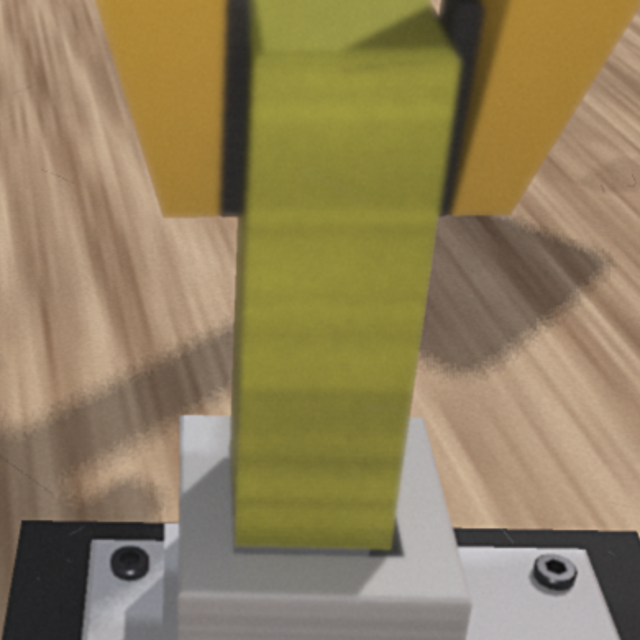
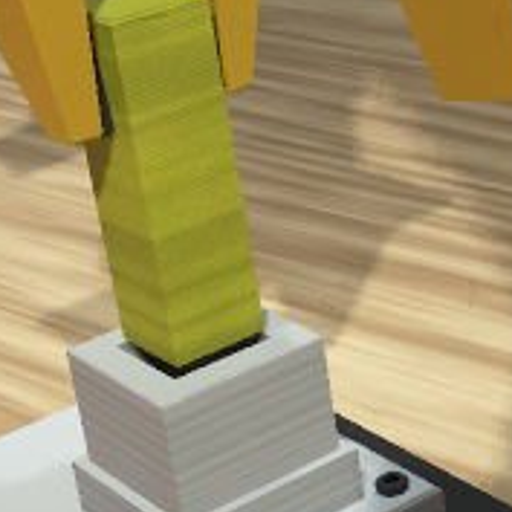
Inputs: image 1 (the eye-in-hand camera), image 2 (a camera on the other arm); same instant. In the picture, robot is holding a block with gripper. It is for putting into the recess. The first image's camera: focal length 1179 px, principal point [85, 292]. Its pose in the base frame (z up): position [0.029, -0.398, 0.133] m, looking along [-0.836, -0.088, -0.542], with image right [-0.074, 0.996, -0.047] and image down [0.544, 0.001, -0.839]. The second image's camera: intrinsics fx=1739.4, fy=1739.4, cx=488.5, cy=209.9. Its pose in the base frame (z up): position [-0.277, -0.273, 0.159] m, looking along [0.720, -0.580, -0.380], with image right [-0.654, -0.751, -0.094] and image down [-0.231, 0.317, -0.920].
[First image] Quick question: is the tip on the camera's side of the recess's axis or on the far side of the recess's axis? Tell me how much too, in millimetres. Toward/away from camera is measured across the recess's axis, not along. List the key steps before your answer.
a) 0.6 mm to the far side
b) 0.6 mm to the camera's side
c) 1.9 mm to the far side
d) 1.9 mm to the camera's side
The first image: tip at [305, 499], recess at [311, 497]
The second image: tip at [194, 337], recess at [193, 341]
Let g be the gap along the axis, d the offset away from the first image's camera, and s the offset to the right in the first image
s ≈ -0.6 mm
In the first image it looks -0.2 mm out along the axis: 0.74 g + 0.67 d = -0.2
In the second image it looks 0.6 mm out along the axis: 0.9 g - 0.4 d - 0.15 s = 0.6
Solving: g = 0.3 mm, d = -0.6 mm
Answer: b
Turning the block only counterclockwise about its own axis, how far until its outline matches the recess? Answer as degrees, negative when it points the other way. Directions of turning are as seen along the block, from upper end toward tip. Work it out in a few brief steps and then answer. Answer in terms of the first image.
Across its tip, its midline runs from [238, 497] to [372, 500]
Matched to the recess, that would run from [238, 497] to [372, 500]
So it's rolled about 0°
Answer: 0
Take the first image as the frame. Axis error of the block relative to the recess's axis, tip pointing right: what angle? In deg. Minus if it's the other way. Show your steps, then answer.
Tip at [305, 499]
50 mm back along its center line: [343, 48]
If it were straight, that would be at [338, 46]
The difference has a component of 5.1 px right
At about 12.45 px/mm, that's 5.1 / 12.45 = 0.4 mm
Its upper end leans asin(0.4 / 50) = 0° that way
Answer: 0
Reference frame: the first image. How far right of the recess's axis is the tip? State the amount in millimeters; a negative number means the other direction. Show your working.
Tip at [305, 499], recess at [311, 497]
Gap along the axis ≈ 0.3 mm
Pushed straight in, it lands at [305, 500]
Its miss has a component of 5.8 px left
Scale that way ≈ 9.68 px/mm
Offset = 5.8 / 9.68 = 0.6 mm
Answer: -0.6
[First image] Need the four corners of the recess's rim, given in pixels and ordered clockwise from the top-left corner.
[228, 444], [381, 446], [404, 557], [233, 554]
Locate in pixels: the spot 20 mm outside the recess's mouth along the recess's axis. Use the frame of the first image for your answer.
[323, 342]
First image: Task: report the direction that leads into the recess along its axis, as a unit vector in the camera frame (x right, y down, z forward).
[0.05, 0.84, 0.54]
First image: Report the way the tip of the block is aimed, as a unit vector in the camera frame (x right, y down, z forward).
[0.04, 0.83, 0.55]
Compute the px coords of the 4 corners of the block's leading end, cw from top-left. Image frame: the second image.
[131, 341], [208, 308], [259, 333], [179, 368]
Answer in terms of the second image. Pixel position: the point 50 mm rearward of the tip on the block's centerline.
[134, 17]
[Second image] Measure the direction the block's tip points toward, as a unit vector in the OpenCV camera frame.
[0.10, 0.92, 0.38]
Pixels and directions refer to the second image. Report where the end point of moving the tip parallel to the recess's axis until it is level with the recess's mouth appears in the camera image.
[195, 339]
